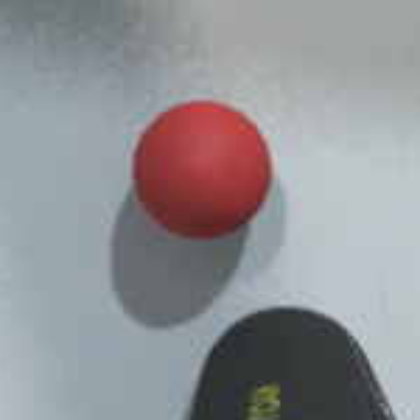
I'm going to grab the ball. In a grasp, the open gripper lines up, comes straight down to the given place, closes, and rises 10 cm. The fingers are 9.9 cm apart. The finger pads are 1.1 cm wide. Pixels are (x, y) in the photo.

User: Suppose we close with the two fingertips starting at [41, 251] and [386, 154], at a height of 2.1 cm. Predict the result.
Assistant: It's held firmly, and lifts cleanly.
